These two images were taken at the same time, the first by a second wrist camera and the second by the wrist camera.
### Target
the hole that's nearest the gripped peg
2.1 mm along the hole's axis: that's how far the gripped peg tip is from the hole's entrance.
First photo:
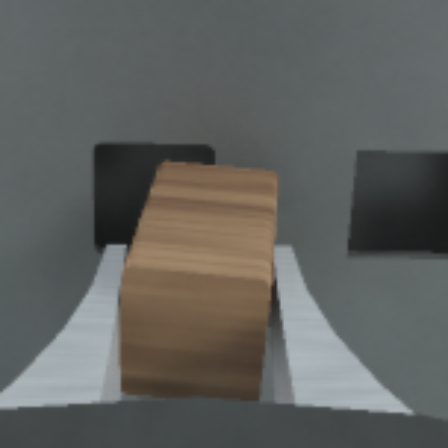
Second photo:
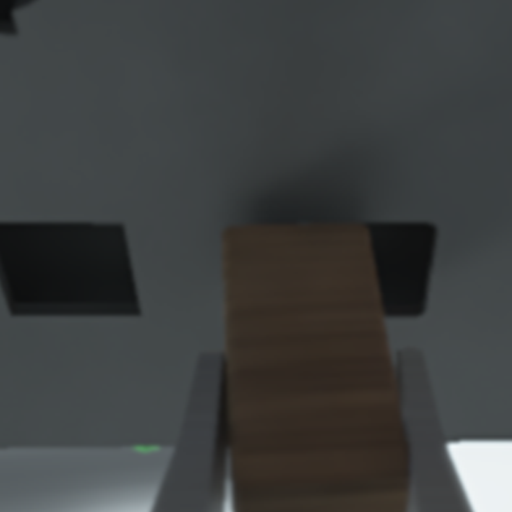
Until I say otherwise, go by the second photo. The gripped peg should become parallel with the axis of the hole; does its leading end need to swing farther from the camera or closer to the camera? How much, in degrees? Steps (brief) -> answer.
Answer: Leading end at (293, 275)
20 mm back along its center line: (310, 431)
If it were straight, that would be at (291, 431)
The difference has a component of 0.6 px farther from the camera
At about 6.05 px/mm, that's 0.6 / 6.05 = 0.1 mm
Its rear end leans asin(0.1 / 20) = 0° that way
=> 0 degrees
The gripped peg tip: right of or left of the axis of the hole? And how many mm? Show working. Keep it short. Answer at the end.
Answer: Leading end at (293, 275), hole at (363, 272)
Gap along the axis ≈ 2.1 mm
Pushed straight in, it lands at (293, 261)
Its miss has a component of 69.7 px left
Scale that way ≈ 9.17 px/mm
Offset = 69.7 / 9.17 = 7.6 mm
=> left, 7.6 mm
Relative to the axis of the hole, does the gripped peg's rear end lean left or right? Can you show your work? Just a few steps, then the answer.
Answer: Leading end at (293, 275)
20 mm back along its center line: (310, 431)
If it were straight, that would be at (291, 431)
The difference has a component of 18.2 px right
At about 10.78 px/mm, that's 18.2 / 10.78 = 1.7 mm
Its rear end leans asin(1.7 / 20) = 5° that way, so its leading end points left
=> right
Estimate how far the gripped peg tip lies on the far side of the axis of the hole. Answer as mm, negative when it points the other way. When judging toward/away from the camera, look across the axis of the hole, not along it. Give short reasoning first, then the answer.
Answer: The second photo: leading end at (293, 275), hole at (363, 272)
The first photo: leading end at (214, 221), hole at (153, 201)
Let g be the gap along the axis, d the offset away from the second photo's camera, and s the offset to the right in the second photo
s ≈ -7.6 mm
In the second photo it looks -0.1 mm out along the axis: 0.73 g + 0.69 d + 0.03 s = -0.1
In the first photo it looks 1.8 mm out along the axis: 0.38 g - 0.92 d + 0.12 s = 1.8
Solving: g = 2.1 mm, d = -2.1 mm
=> -2.1
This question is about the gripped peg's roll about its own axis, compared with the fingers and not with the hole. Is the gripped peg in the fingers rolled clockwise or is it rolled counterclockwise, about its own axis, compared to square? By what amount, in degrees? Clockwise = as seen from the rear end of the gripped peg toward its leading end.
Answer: clockwise, 3 degrees
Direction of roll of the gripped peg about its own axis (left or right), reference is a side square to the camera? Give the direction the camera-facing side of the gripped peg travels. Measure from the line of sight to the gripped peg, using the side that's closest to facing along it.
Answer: right
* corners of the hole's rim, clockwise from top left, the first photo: (91, 142), (216, 144), (212, 257), (95, 254)
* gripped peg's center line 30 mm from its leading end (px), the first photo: (192, 338)
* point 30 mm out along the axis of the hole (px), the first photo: (142, 313)
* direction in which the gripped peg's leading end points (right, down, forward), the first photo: [0.09, -0.47, 0.88]
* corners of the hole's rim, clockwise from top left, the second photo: (293, 221), (439, 222), (425, 317), (294, 317)
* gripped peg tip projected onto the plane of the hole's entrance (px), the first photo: (214, 215)
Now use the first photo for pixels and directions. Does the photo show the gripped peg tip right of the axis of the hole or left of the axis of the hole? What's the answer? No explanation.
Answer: right
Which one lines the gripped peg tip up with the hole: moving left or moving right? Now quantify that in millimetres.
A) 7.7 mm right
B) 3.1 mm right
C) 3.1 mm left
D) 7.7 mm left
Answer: D
